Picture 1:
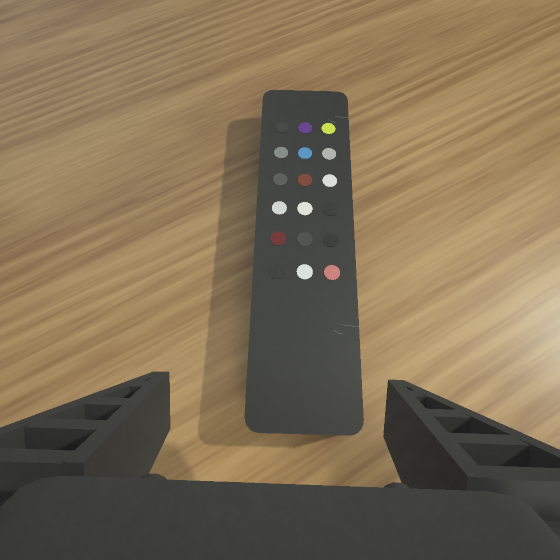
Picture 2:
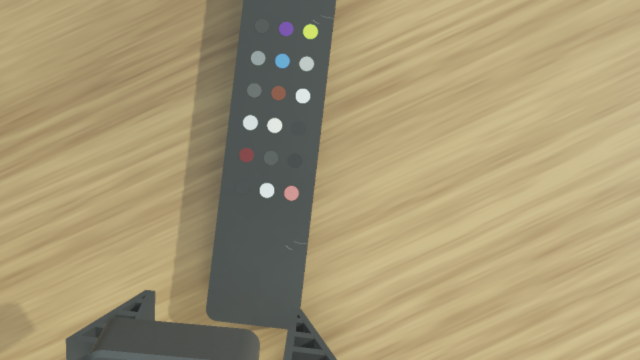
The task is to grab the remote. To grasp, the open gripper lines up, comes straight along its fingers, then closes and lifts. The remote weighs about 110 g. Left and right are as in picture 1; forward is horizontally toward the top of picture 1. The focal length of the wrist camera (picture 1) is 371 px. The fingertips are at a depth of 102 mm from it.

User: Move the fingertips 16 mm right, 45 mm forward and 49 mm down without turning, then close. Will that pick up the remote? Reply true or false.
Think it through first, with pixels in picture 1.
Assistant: Open fingertips: (246, 298) and (380, 303)
Their height above the table: 13 mm
Way in: clear.
The fingers overlap it by 11 mm from their tips.
Width at the pads: 45 mm
Once gripped, the pads press on it head-on.
Weight: about 110 g
Center of mass: (303, 240)
The pads can hold that.
Answer: true

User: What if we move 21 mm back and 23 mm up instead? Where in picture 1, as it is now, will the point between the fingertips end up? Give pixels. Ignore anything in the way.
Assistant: (277, 512)

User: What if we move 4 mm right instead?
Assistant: (293, 404)

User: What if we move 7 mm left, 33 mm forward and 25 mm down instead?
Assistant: (257, 311)

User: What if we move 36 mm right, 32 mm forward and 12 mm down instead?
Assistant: (384, 303)

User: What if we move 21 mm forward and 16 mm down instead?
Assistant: (277, 339)
